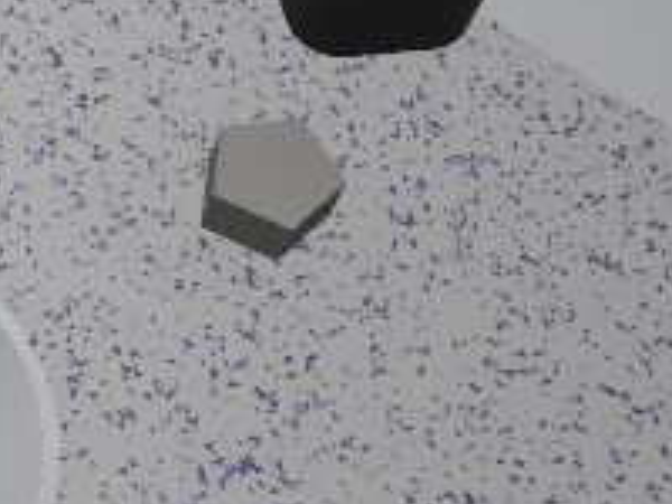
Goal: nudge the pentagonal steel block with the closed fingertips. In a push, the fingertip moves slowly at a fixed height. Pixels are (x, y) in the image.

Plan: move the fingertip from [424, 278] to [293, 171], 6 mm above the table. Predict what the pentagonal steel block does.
It slides, and turns counterclockwise by about 50° (seen from above).
